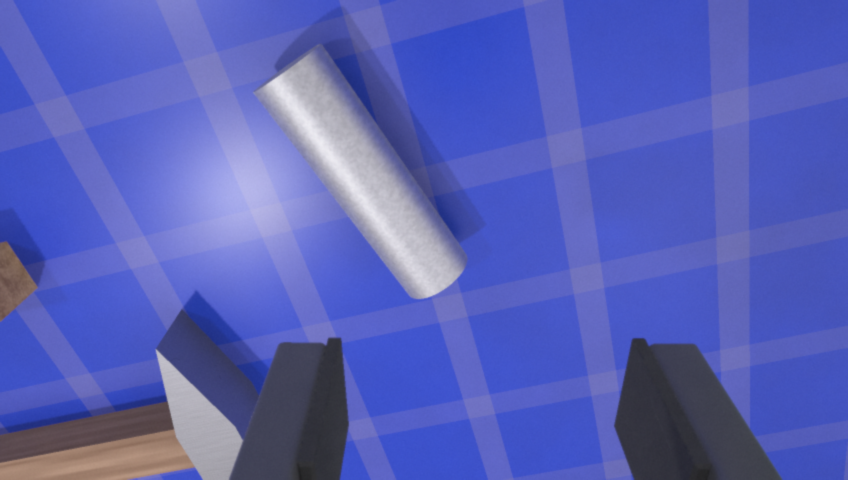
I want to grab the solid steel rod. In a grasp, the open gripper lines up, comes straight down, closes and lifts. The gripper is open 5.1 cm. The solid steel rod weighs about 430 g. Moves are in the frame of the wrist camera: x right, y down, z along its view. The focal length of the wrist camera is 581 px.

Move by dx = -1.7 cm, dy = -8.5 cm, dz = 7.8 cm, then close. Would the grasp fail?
Yes.

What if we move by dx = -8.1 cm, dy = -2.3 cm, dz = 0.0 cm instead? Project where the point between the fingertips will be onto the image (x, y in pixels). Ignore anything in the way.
(46, 255)

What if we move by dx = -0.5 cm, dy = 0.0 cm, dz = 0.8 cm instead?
(456, 372)

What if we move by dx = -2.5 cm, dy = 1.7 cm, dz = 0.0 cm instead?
(347, 474)

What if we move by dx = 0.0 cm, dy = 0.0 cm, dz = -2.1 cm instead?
(498, 418)

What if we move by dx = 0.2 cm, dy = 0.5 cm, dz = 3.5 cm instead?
(477, 369)

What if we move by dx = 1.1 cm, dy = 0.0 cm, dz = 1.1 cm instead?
(529, 369)

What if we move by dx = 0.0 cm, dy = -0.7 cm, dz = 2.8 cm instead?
(471, 321)
